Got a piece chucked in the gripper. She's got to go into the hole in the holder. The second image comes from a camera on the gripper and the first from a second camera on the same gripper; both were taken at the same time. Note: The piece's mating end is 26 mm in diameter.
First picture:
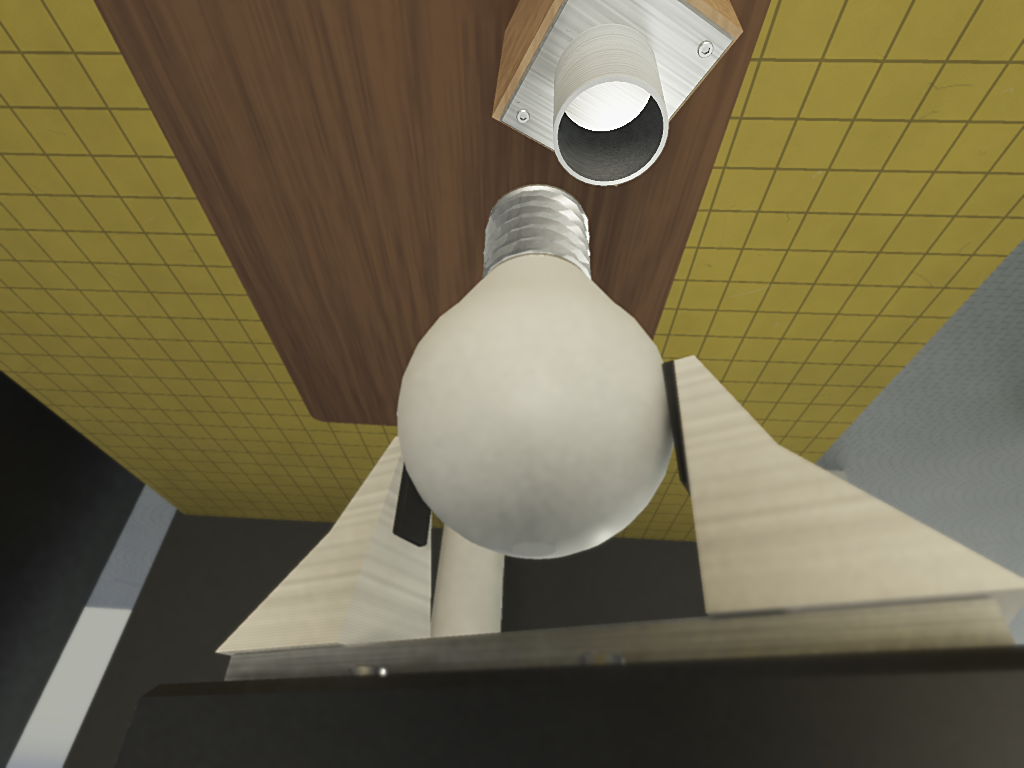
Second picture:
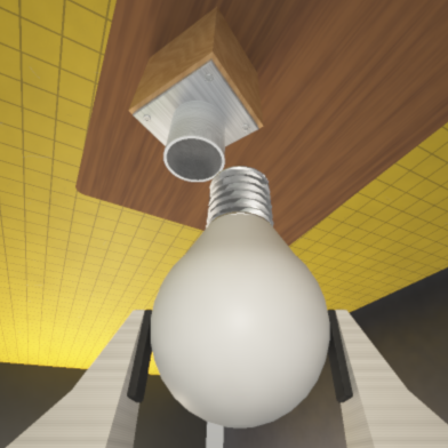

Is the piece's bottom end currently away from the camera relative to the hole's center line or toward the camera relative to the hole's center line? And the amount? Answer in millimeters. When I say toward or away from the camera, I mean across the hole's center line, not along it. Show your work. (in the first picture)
The first picture: leading end at x=537, y=225, hole at x=609, y=135
The second picture: leading end at x=239, y=186, hole at x=194, y=160
Let g be the gap along the axis, d the offset away from the first picture's camera, and s the offset to the right in the first picture
s ≈ -18.8 mm
In the first picture it looks 17.8 mm out along the axis: 0.5 g + 0.86 d + 0.1 s = 17.8
In the second picture it looks 8.2 mm out along the axis: 0.67 g - 0.73 d - 0.14 s = 8.2
Solving: g = 20.4 mm, d = 11.1 mm
Final answer: Away, 11.1 mm
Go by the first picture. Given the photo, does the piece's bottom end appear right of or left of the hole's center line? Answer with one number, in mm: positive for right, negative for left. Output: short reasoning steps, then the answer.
Leading end at x=537, y=225, hole at x=609, y=135
Gap along the axis ≈ 20.4 mm
Pushed straight in, it lands at x=539, y=178
Its miss has a component of 71.1 px left
Scale that way ≈ 3.78 px/mm
Offset = 71.1 / 3.78 = 18.8 mm
Final answer: -18.8
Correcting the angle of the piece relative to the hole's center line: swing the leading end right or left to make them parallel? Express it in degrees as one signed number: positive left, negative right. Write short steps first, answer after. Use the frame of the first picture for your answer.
Leading end at x=537, y=225
50 mm back along its center line: x=535, y=385
If it were straight, that would be at x=529, y=383
The difference has a component of 5.8 px right
At about 4.94 px/mm, that's 5.8 / 4.94 = 1.2 mm
Its tail end leans asin(1.2 / 50) = 1° that way, so its leading end points left
Final answer: -1
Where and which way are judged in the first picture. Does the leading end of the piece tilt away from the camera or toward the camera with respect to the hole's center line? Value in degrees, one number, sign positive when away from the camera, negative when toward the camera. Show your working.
If it were straight, the piece would be seen about 38° from end-on
It's seen about 38° from end-on
Its tail end leans 38 - 38 = 0°
Final answer: 0
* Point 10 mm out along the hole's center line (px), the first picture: x=611, y=157
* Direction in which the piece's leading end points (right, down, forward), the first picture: [0.04, -0.81, 0.58]
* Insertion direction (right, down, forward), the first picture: [0.06, -0.81, 0.59]
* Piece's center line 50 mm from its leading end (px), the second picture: x=239, y=297
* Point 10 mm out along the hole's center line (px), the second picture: x=192, y=175
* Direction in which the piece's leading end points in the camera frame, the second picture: [0.00, -0.75, 0.66]
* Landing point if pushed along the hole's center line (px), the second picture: x=239, y=155
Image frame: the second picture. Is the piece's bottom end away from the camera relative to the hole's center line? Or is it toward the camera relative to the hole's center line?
Toward
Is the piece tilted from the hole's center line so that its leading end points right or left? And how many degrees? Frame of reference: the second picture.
Right, 1 degree
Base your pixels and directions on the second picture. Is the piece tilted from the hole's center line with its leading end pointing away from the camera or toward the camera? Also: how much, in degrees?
Away, 1 degree
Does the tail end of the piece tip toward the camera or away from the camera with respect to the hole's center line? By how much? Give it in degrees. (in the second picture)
Toward, 1 degree
